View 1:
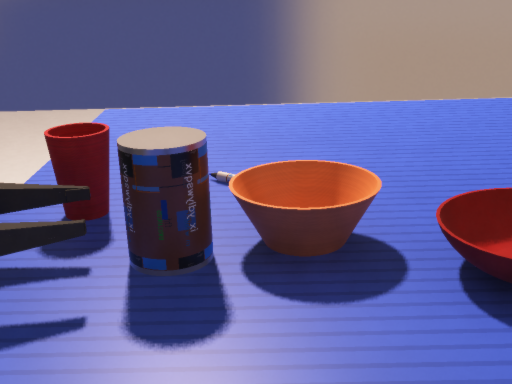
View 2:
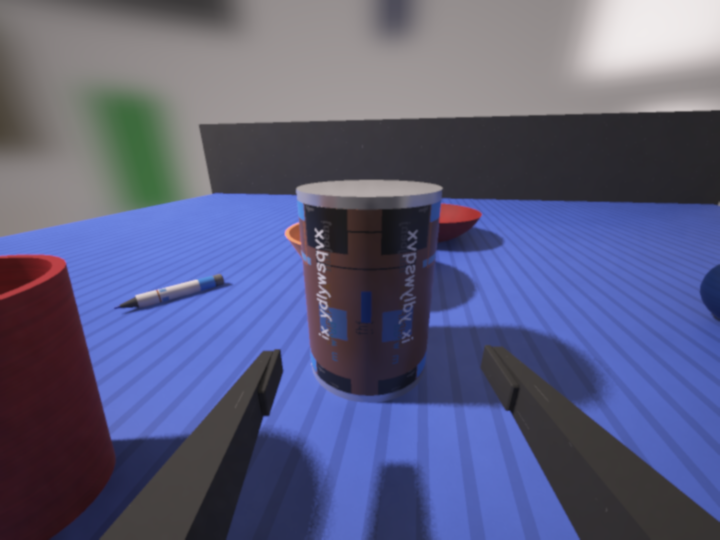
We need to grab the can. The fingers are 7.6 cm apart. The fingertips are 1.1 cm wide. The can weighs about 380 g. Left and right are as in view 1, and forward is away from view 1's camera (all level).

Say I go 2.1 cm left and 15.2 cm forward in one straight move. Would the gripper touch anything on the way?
Yes
